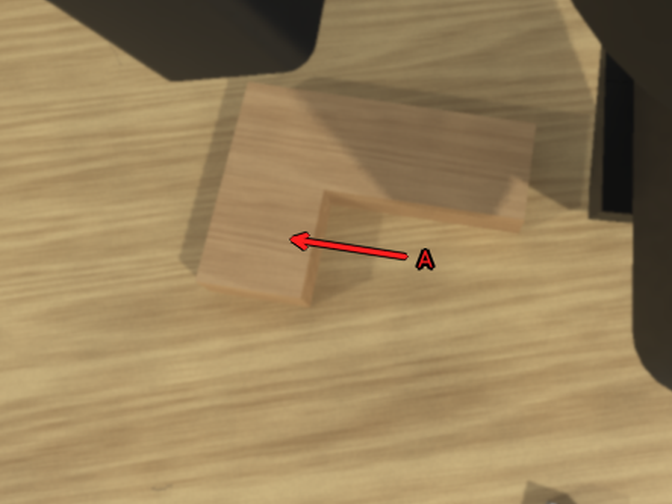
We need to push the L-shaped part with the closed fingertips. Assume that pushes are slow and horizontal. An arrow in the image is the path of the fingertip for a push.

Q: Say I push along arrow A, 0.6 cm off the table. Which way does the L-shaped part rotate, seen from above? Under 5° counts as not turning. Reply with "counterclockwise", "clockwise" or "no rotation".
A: clockwise
